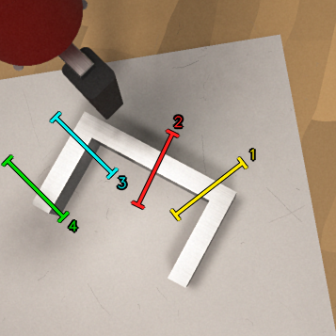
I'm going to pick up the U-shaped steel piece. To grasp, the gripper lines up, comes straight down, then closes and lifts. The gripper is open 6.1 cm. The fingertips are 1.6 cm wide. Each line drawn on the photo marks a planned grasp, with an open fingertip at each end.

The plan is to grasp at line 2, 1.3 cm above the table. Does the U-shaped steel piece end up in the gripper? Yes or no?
Yes
